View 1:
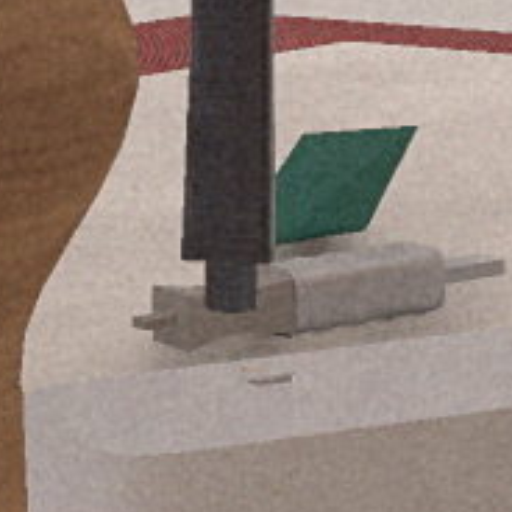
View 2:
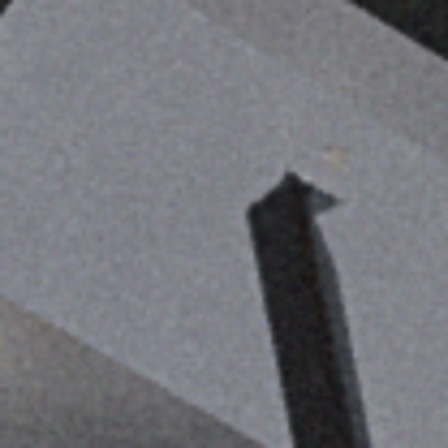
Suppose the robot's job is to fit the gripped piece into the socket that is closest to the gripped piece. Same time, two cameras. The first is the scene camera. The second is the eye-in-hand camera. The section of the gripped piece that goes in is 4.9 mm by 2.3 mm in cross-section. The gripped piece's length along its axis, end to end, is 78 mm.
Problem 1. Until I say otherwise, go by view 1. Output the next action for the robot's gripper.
Tilt the gripped piece's tail end 3° to the left, pivoting on its tip. Roll it 36° anticlockwise, as seen from its tail end. Shift the gripped piece 3.9 mm to the right. Then push it straight in.

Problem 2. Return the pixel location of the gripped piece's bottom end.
(227, 310)

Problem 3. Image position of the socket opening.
(271, 379)

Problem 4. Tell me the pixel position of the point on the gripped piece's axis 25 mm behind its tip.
(232, 35)

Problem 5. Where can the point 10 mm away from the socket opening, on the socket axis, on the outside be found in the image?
(268, 272)

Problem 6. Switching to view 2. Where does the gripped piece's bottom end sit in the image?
(284, 206)

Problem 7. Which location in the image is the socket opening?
(304, 199)

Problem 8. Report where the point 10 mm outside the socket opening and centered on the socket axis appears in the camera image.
(313, 274)

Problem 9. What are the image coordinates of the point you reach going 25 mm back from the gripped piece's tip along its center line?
(330, 434)

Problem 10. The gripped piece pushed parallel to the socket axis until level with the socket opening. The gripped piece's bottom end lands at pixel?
(278, 159)

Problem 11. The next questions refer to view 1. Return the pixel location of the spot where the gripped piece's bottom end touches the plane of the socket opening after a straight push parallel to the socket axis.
(229, 380)
